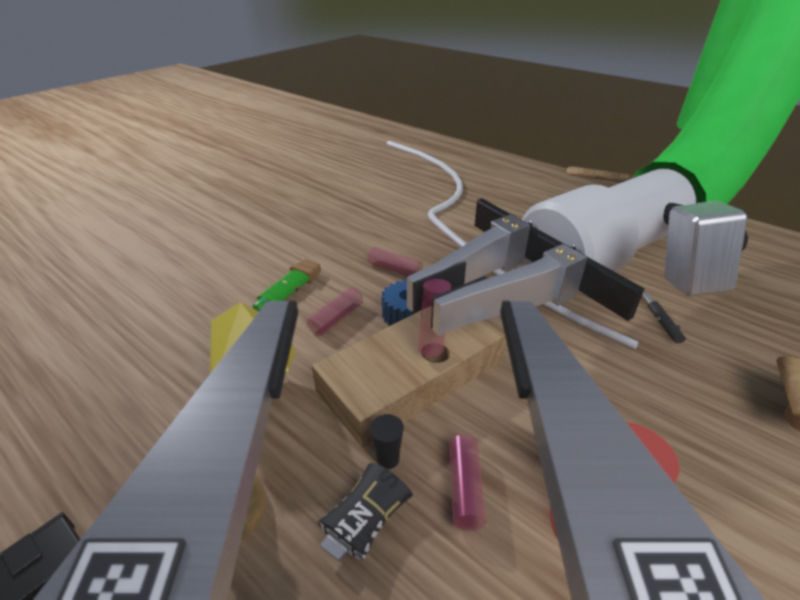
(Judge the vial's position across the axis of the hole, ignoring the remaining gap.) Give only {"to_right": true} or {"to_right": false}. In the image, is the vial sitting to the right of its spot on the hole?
{"to_right": false}
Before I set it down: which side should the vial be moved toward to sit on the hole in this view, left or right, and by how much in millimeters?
Right, 3.2 millimeters
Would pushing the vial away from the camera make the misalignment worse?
No
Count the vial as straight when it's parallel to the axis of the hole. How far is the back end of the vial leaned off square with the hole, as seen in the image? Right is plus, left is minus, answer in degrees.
3°
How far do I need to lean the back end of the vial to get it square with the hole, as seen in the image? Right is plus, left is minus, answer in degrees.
-3°
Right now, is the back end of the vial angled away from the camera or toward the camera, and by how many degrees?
Away from the camera, 5 degrees
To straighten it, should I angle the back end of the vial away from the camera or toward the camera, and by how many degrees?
Toward the camera, 5 degrees
